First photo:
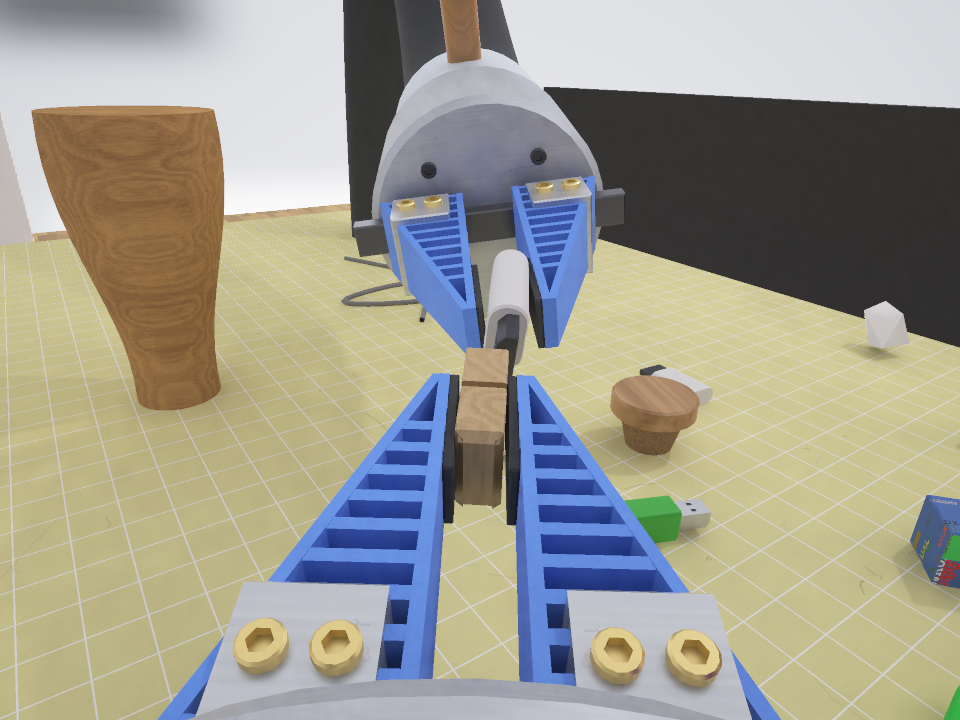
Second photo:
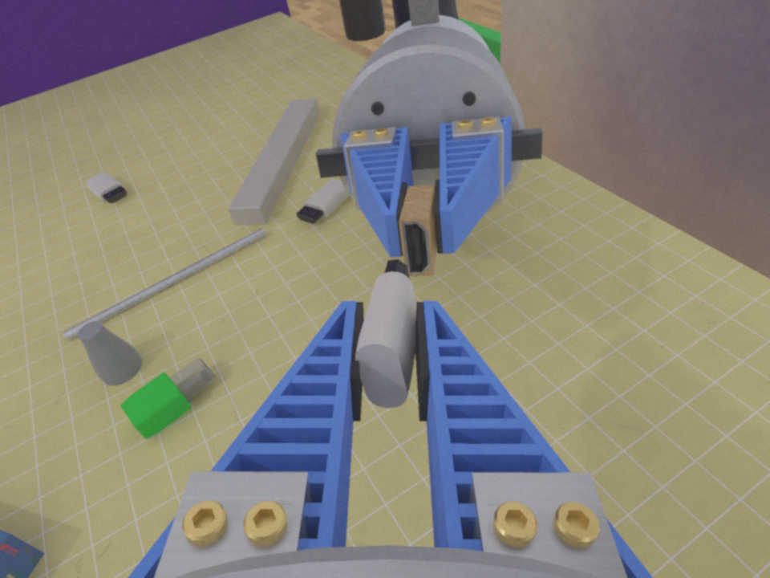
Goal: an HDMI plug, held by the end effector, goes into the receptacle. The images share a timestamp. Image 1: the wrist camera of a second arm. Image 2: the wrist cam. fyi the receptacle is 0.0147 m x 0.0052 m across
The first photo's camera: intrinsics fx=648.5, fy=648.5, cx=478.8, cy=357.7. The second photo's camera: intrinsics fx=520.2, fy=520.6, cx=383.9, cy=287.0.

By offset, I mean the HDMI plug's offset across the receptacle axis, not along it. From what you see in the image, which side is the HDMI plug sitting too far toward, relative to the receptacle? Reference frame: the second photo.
The left

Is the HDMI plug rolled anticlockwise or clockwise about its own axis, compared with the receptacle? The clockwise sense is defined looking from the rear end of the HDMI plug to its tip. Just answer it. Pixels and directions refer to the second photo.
anticlockwise

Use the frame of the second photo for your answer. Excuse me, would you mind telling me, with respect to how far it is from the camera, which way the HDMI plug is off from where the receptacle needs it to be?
Too far from the camera

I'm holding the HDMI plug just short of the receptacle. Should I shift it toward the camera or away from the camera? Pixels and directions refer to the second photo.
I should shift it toward the camera.
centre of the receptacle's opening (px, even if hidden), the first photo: (486, 384)
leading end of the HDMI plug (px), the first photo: (503, 363)
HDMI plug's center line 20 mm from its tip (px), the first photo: (506, 312)
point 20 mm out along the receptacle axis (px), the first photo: (491, 328)
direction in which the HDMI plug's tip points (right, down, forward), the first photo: [-0.07, 0.60, -0.79]
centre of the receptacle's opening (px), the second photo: (416, 248)
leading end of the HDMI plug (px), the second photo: (402, 282)
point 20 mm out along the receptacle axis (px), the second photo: (409, 289)
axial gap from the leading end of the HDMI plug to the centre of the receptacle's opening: 12 mm
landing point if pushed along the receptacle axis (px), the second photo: (406, 259)
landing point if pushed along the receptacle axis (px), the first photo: (501, 398)

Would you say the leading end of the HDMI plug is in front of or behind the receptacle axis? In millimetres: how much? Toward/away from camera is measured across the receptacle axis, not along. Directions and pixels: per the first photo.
3 mm behind

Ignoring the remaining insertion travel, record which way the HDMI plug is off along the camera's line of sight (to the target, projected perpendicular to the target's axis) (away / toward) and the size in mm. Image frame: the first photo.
Away, 3 mm
